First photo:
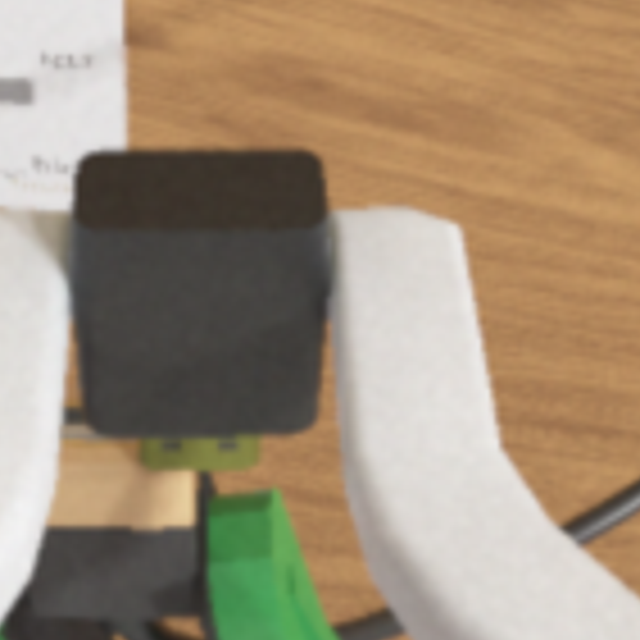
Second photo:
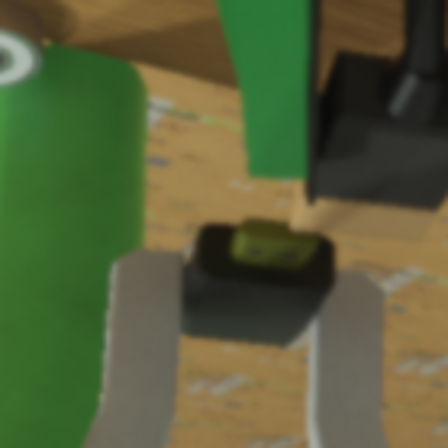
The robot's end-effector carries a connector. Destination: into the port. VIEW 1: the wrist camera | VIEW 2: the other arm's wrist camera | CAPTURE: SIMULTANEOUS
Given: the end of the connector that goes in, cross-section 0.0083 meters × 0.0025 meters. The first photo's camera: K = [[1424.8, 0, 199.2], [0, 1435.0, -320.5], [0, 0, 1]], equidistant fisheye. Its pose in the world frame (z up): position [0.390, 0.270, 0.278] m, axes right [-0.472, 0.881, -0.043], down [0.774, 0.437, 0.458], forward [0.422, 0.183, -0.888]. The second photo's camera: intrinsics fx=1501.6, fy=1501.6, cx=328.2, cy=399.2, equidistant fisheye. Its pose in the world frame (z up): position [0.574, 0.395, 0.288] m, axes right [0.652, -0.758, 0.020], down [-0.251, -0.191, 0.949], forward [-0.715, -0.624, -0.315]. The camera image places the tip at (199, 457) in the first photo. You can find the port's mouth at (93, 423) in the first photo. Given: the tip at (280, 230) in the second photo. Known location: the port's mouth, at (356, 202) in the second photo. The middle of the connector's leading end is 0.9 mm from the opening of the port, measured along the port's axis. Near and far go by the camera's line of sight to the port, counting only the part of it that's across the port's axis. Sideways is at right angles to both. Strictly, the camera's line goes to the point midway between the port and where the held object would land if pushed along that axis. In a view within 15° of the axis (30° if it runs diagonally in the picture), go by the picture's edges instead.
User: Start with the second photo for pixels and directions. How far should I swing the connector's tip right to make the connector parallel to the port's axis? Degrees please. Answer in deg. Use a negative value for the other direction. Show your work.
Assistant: Tip at (280, 230)
20 mm back along its center line: (247, 297)
If it were straight, that would be at (252, 299)
The difference has a component of 5.1 px left
At about 8.85 px/mm, that's 5.1 / 8.85 = 0.6 mm
Its tail end leans asin(0.6 / 20) = 2° that way, so its tip points right
So: -2
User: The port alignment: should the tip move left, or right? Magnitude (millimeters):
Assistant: right, 5.7 mm
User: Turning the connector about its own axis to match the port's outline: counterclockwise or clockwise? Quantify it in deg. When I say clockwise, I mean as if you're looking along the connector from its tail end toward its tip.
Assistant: clockwise, 1°
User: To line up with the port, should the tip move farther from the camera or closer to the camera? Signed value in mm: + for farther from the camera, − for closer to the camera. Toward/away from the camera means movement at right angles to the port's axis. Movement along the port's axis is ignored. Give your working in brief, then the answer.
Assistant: The second photo: tip at (280, 230), port at (356, 202)
The first photo: tip at (199, 457), port at (93, 423)
Let g be the gap along the axis, d the offset away from the second photo's camera, and s the offset to the right in the second photo
s ≈ -5.7 mm
In the second photo it looks 6.0 mm out along the axis: 0.45 g - 0.89 d - 0.04 s = 6.0
In the first photo it looks -3.3 mm out along the axis: 0.58 g + 0.8 d - 0.16 s = -3.3
Solving: g = 1.0 mm, d = -6.0 mm
So: 6.0
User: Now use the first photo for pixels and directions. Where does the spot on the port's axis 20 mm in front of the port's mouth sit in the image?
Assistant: (67, 237)
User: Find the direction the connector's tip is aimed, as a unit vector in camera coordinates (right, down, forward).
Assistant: [0.00, 0.91, 0.42]
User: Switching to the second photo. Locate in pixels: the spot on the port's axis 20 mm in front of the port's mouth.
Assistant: (319, 273)
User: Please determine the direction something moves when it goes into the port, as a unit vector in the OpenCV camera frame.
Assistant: [0.19, -0.28, -0.94]
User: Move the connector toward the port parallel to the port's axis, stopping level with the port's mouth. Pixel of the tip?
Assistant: (282, 227)
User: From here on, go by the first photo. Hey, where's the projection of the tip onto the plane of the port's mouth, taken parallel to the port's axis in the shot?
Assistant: (200, 464)
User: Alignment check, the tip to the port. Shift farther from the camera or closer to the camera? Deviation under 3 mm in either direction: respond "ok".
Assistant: farther
